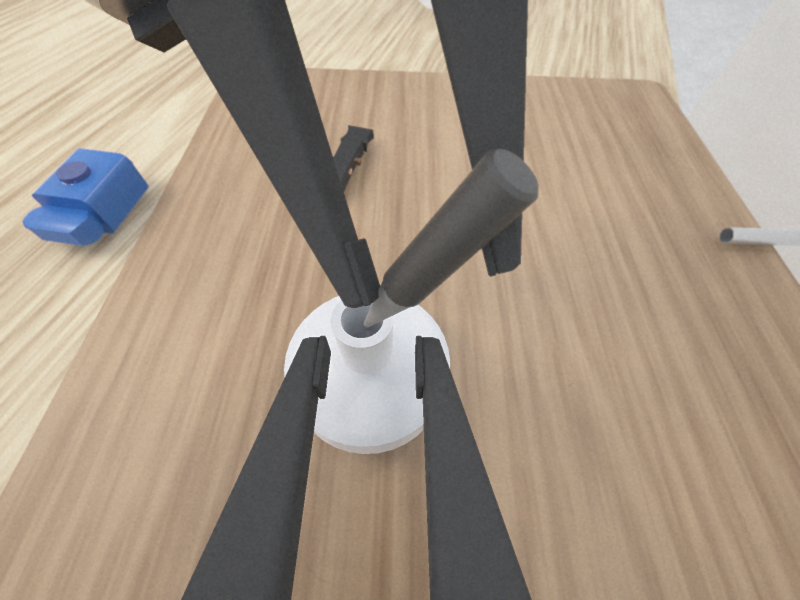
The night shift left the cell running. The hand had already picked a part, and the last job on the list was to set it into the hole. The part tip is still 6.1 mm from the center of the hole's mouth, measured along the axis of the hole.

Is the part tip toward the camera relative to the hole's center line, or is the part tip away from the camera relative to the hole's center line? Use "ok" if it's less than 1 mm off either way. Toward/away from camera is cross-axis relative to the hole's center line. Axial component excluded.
toward
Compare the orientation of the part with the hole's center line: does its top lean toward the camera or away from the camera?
toward
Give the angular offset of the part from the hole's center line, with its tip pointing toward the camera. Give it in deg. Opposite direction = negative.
-5
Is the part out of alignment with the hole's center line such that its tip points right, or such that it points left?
left
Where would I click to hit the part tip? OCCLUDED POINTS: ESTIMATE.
[366, 324]
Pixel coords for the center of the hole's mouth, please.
[362, 318]
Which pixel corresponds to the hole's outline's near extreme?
[364, 337]
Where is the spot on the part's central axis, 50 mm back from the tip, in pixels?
[460, 228]
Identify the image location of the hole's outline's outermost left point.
[340, 321]
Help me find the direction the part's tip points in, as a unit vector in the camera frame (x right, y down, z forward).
[-0.47, 0.46, 0.75]
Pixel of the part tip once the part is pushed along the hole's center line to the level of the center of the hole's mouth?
[367, 332]
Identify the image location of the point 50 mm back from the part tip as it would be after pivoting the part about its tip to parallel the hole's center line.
[352, 207]
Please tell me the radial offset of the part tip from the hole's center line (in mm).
6 mm
